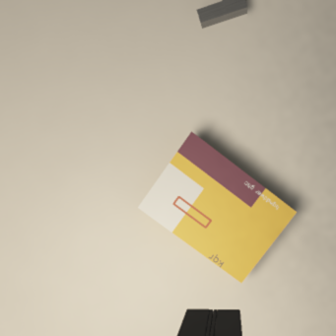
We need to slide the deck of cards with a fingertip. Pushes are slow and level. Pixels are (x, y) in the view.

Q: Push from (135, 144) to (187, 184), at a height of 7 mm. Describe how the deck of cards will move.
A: It slides along with almost no turn.
